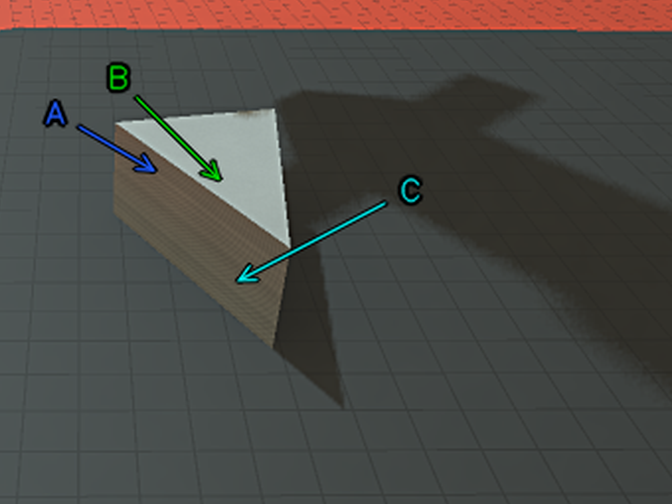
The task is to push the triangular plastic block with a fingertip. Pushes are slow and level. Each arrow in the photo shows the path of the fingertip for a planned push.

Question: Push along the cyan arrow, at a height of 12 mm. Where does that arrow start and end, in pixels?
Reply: From (384, 203) to (239, 280)

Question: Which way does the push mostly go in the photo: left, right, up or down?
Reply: left

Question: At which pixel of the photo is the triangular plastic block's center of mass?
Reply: (217, 201)

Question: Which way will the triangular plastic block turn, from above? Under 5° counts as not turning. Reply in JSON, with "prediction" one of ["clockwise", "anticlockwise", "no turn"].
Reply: {"prediction": "clockwise"}
